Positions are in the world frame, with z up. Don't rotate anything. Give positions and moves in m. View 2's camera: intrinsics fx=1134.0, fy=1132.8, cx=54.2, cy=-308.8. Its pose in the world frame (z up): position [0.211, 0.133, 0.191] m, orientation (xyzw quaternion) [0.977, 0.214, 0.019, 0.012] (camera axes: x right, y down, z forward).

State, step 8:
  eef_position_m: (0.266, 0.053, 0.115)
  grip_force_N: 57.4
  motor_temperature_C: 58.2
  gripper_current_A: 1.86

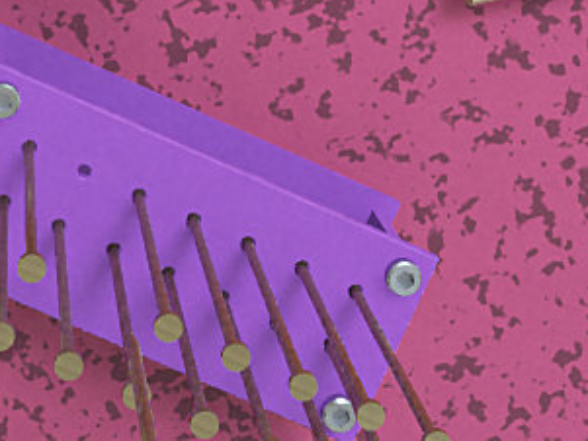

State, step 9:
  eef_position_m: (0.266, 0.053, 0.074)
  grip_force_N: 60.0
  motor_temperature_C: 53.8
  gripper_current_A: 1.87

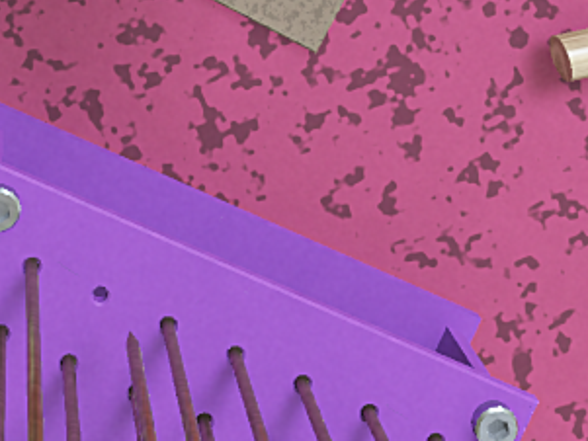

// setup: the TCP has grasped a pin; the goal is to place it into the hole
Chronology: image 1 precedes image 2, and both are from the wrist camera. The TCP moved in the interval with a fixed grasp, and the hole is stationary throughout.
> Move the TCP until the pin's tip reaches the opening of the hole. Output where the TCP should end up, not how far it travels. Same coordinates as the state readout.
(0.263, 0.051, 0.065)
